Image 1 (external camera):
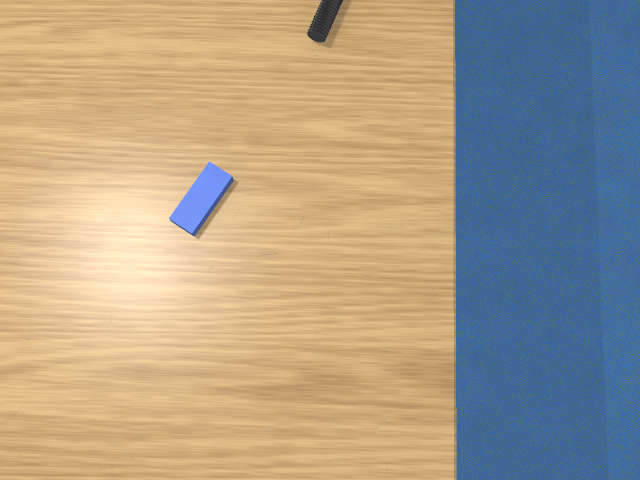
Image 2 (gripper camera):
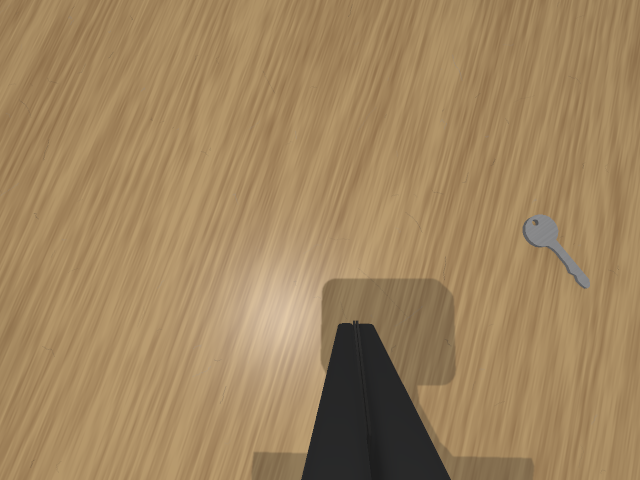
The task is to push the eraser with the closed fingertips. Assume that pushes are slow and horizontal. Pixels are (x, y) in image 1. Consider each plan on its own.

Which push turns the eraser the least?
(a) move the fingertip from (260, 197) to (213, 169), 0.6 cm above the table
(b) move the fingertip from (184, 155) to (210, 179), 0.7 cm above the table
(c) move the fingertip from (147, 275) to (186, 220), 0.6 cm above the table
(c)

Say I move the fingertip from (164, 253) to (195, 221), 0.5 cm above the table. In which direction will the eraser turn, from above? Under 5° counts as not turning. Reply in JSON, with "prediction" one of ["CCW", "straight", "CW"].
{"prediction": "CCW"}

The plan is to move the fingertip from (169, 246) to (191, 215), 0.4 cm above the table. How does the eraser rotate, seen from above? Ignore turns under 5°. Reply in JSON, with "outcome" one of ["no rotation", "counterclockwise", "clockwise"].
{"outcome": "no rotation"}

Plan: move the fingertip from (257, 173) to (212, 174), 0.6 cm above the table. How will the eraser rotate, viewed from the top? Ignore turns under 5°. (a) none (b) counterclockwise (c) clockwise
b

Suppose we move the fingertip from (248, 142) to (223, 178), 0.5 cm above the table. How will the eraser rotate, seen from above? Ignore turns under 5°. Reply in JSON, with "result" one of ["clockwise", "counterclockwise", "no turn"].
{"result": "no turn"}

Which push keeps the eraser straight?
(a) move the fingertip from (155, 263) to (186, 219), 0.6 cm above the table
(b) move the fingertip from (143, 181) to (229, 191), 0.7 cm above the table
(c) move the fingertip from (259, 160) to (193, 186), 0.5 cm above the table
(a)
